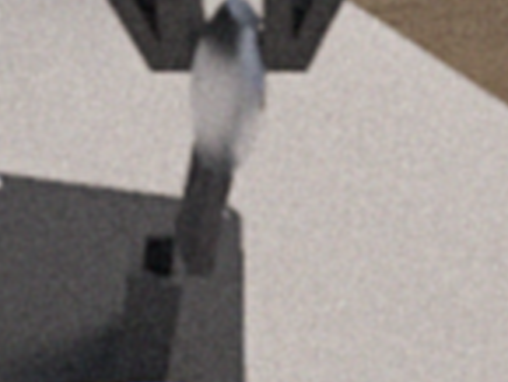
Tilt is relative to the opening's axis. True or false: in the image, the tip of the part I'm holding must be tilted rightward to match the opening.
True
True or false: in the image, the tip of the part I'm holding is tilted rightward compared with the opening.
False
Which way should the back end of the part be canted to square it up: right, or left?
It should be canted left.
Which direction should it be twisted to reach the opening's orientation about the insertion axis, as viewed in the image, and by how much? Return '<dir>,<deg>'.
clockwise,20
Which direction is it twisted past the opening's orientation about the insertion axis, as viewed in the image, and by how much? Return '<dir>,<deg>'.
counterclockwise,20
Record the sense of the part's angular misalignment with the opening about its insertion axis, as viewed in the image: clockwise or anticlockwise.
anticlockwise
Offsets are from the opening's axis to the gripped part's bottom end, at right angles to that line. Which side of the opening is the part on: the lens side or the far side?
the lens side
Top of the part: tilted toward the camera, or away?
Toward
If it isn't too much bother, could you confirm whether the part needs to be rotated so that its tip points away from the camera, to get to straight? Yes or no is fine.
No
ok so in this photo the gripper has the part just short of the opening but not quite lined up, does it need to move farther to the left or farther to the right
farther to the left
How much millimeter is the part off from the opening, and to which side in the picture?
5 mm to the right
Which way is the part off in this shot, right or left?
It's off to the right.
